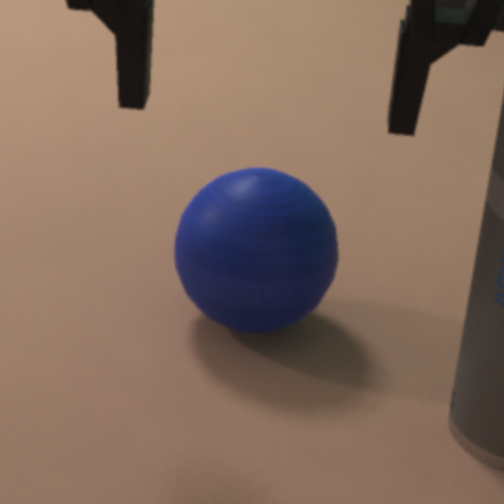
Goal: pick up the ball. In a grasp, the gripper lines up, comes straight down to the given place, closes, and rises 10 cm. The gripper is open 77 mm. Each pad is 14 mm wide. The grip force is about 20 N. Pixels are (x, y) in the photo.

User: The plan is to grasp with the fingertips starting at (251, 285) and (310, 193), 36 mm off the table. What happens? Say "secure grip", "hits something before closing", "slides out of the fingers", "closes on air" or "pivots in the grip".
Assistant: secure grip
